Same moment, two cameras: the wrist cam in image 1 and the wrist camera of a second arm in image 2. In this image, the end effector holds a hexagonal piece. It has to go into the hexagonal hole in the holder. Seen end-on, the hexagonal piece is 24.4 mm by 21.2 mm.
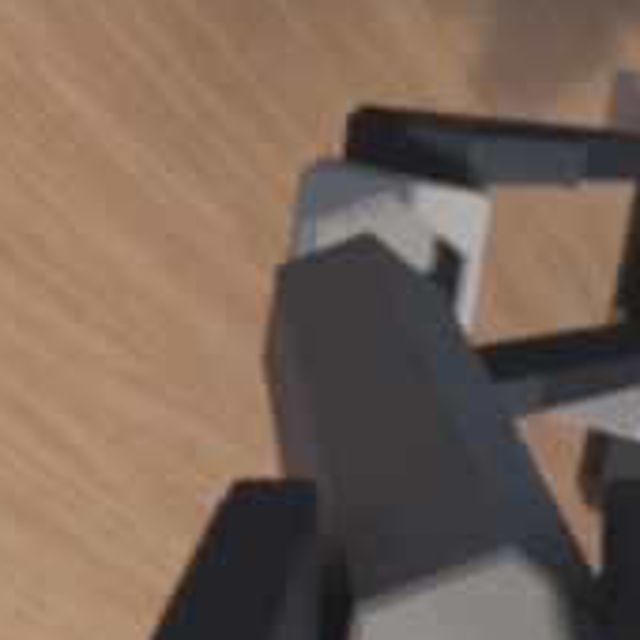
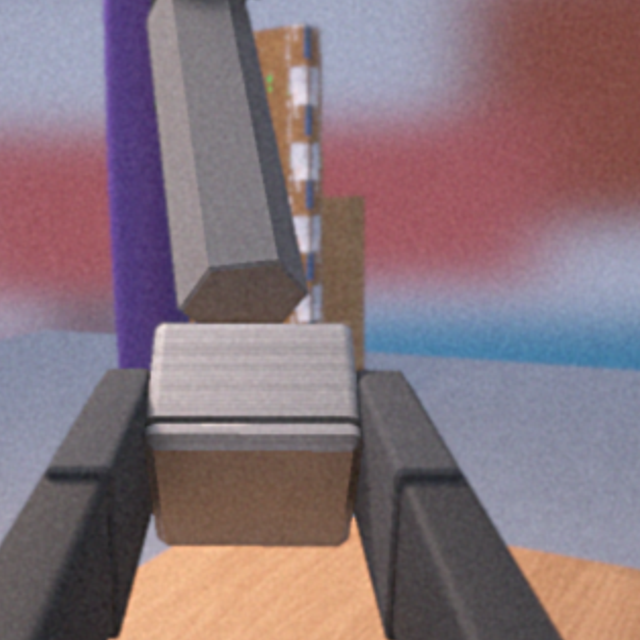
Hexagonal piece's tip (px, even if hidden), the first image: x=351, y=322
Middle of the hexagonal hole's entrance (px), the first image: x=379, y=288
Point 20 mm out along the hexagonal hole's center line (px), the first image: x=372, y=309
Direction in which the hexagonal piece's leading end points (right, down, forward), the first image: [-0.12, -0.45, 0.88]
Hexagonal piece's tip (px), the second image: x=244, y=303
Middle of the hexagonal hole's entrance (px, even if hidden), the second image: x=253, y=382
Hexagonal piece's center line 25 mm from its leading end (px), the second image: x=229, y=205
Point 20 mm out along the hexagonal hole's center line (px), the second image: x=253, y=303
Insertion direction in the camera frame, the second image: [-0.02, 0.73, -0.68]
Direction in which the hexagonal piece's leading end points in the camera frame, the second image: [0.12, 0.85, -0.52]
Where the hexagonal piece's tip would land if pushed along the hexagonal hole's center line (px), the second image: x=243, y=392
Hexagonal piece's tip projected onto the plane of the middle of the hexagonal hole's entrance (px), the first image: x=361, y=297
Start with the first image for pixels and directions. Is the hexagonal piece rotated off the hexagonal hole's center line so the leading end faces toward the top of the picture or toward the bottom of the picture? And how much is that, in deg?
9° up
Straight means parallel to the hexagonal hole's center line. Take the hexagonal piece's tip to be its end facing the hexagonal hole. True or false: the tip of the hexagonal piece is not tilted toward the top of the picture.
False
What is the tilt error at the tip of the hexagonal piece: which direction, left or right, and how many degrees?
Left, 10°
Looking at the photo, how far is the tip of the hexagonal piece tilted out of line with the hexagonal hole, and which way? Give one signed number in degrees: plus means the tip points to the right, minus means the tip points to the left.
-10°
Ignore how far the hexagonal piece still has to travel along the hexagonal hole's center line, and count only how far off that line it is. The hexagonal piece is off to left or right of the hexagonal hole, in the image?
Left
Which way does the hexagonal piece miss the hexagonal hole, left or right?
left
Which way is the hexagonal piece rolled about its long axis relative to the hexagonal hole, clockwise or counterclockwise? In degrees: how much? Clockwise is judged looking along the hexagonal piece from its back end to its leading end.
1° clockwise
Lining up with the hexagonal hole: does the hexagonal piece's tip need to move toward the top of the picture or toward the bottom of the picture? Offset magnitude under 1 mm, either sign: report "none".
Up
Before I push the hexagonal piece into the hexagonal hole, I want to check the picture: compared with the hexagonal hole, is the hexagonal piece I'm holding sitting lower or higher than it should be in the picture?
lower
